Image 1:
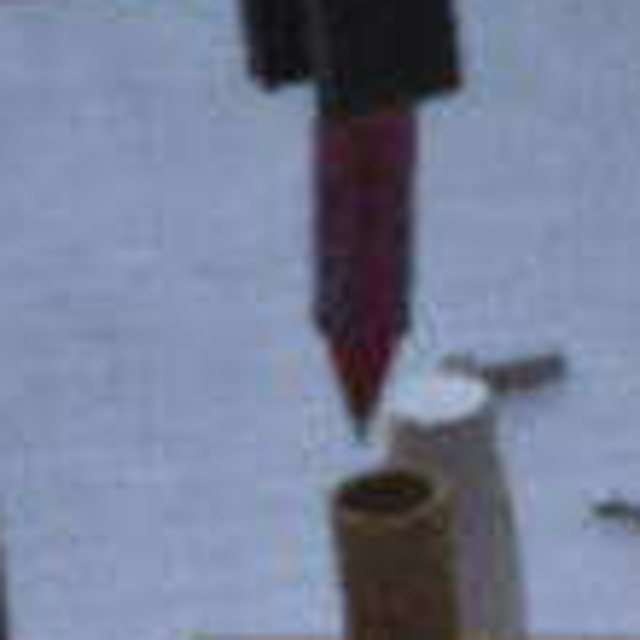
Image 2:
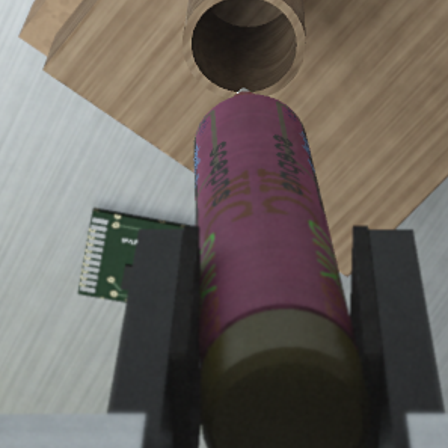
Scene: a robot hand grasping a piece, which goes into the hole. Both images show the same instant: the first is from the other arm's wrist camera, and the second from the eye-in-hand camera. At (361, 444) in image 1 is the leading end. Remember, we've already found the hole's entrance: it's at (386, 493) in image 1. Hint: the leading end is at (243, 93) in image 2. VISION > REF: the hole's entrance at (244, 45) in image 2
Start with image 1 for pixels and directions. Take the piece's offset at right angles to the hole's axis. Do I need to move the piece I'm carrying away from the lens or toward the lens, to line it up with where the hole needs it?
I need to move it away from the lens.
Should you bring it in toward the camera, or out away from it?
Out away from it
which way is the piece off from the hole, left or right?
left
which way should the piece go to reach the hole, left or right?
right
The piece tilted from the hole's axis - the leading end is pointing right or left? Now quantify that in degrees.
Left, 7.0 degrees
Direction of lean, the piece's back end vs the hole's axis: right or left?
Right
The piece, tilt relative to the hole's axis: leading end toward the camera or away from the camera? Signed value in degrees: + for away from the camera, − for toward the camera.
1.1
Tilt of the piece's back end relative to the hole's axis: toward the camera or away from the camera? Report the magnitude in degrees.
Toward, 1.1 degrees
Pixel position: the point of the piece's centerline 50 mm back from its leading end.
(365, 146)
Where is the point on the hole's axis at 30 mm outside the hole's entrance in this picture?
(365, 324)
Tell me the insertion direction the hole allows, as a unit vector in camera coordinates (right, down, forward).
[0.11, 0.90, 0.41]
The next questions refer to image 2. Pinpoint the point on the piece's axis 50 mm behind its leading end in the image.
(263, 245)
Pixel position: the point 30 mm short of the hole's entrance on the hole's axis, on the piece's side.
(239, 136)
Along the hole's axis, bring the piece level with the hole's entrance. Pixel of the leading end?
(245, 64)
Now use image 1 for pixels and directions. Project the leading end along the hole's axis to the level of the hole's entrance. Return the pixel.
(368, 500)
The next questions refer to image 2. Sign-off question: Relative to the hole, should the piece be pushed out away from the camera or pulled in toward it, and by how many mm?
In toward the camera, 3.3 mm
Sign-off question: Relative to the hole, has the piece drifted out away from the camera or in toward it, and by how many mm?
Out away from the camera, 3.3 mm
